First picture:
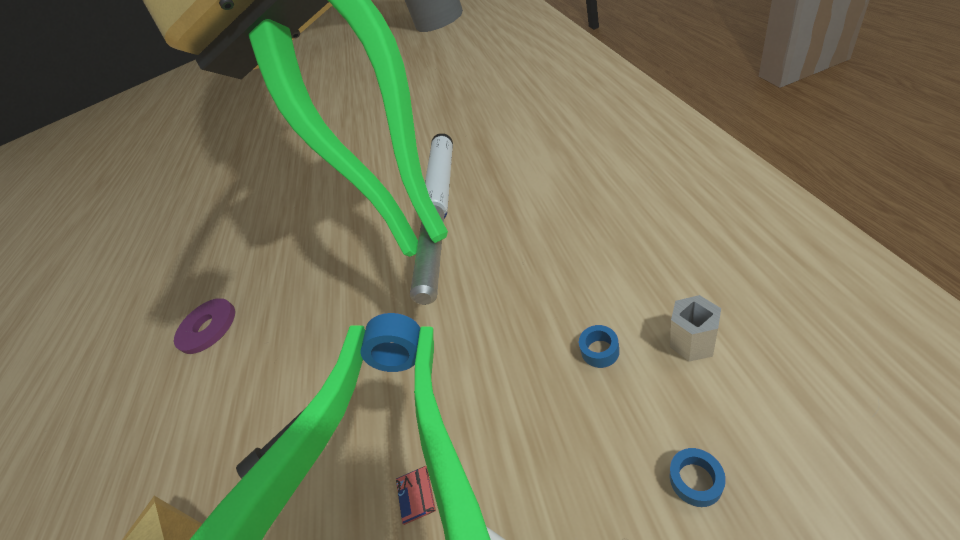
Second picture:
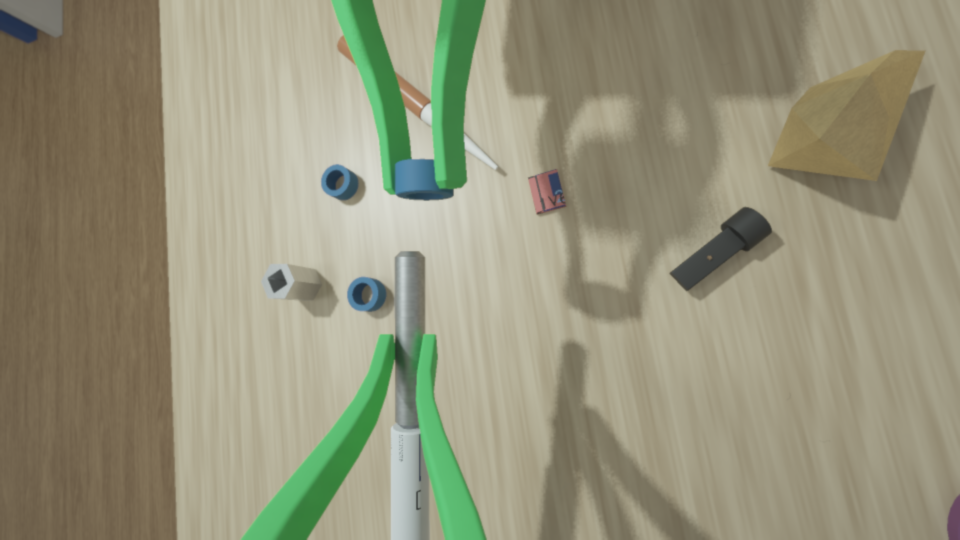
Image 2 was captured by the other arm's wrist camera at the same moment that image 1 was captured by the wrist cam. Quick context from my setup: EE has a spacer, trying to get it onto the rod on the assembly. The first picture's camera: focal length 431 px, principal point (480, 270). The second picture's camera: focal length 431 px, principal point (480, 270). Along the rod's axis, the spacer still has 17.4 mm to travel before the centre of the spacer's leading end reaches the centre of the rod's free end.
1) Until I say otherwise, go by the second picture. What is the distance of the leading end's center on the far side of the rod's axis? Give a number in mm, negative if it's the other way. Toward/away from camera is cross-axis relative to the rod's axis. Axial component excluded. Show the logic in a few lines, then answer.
The second picture: leading end at (425, 196), rod at (410, 251)
The first picture: leading end at (393, 331), rod at (423, 298)
Let g be the gap along the axis, d the offset away from the second picture's camera, and s the offset to the right in the second picture
s ≈ 4.9 mm
In the second picture it looks 17.6 mm out along the axis: 1.0 g - 0.03 d = 17.6
In the first picture it looks -8.3 mm across the axis (right is positive): 0.78 d - 0.63 s = -8.3
Solving: g = 17.4 mm, d = -6.7 mm
So: -6.7
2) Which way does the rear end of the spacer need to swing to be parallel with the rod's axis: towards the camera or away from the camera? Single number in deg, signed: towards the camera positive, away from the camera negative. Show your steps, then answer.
Leading end at (425, 196)
10 mm back along its center line: (424, 165)
If it were straight, that would be at (425, 165)
The difference has a component of 0.1 px away from the camera
At about 0.71 px/mm, that's 0.1 / 0.71 = 0.1 mm
Its rear end leans asin(0.1 / 10) = 1° that way, so its leading end points towards the camera
So: 1
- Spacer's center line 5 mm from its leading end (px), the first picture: (392, 343)
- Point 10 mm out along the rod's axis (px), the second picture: (409, 221)
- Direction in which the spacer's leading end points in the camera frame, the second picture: [0.01, 1.00, 0.00]
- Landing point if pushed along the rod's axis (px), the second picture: (425, 250)
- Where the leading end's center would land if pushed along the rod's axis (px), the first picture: (400, 295)
